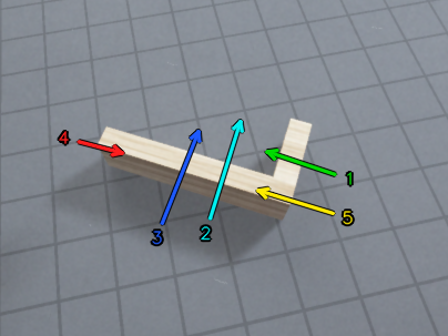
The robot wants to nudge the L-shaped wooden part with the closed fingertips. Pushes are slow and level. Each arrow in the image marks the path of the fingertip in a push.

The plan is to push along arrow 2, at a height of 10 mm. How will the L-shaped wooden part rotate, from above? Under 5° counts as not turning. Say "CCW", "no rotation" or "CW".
CCW
